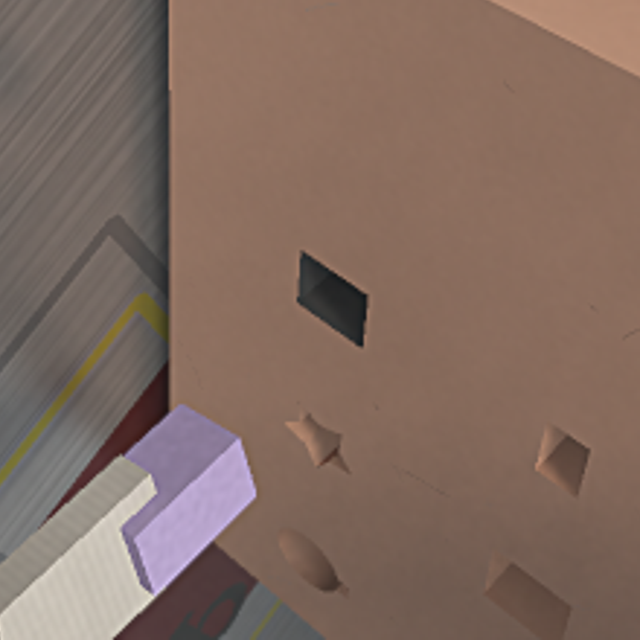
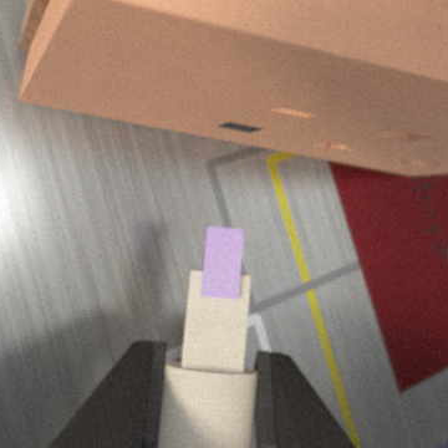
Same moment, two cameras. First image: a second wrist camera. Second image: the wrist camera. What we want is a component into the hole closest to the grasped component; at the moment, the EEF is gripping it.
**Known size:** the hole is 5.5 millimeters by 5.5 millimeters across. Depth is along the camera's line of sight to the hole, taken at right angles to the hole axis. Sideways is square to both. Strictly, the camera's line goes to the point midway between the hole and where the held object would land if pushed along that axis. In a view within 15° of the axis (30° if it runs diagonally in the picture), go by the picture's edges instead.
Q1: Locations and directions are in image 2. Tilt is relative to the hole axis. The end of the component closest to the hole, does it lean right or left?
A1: It leans left.

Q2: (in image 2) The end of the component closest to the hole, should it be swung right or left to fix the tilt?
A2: It should be swung right.

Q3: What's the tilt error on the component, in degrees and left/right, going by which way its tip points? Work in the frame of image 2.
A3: 2° left

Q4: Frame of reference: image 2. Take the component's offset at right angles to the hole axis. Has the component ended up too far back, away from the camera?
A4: No

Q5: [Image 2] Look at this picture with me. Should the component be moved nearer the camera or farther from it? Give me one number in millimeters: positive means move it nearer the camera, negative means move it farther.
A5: -3 mm

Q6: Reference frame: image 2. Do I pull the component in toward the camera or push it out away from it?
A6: Push it out away from the camera, 3 mm.
